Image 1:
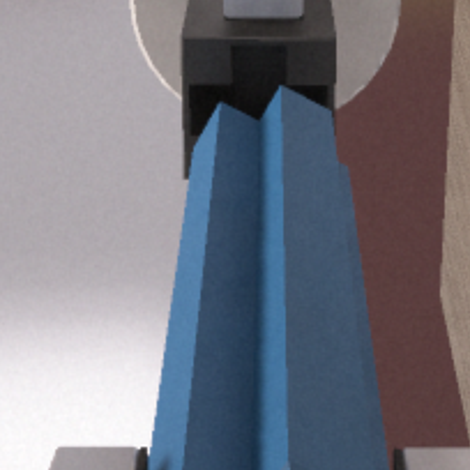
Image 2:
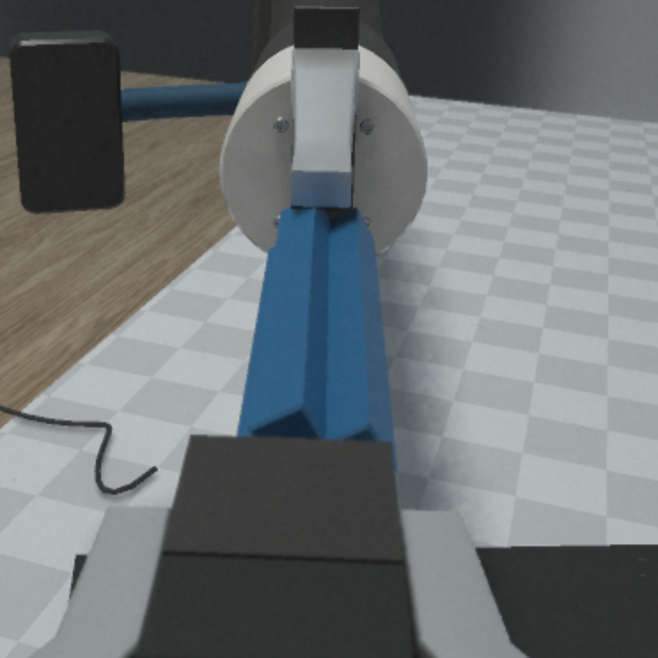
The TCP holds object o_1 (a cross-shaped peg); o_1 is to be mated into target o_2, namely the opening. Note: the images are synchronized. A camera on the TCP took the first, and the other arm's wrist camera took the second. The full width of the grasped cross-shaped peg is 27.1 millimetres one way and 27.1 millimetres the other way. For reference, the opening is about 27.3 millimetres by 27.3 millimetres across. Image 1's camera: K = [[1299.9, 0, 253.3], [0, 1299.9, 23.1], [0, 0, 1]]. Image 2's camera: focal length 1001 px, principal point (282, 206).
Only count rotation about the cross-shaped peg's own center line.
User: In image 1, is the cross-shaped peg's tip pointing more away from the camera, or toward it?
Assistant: away

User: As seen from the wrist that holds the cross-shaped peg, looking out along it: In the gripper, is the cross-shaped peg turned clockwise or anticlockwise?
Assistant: clockwise
